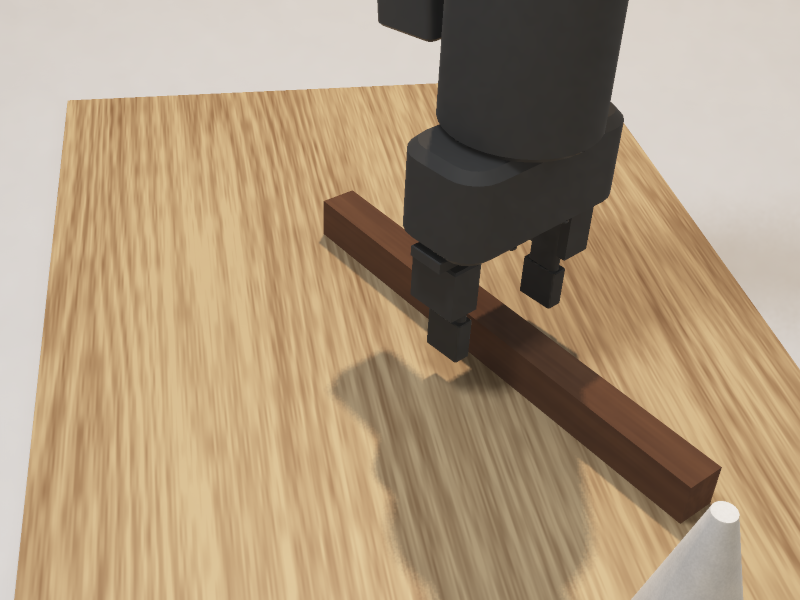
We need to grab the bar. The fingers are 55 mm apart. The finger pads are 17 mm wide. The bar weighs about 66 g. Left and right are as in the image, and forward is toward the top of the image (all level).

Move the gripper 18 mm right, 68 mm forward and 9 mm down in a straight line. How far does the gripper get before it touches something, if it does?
About 21 mm
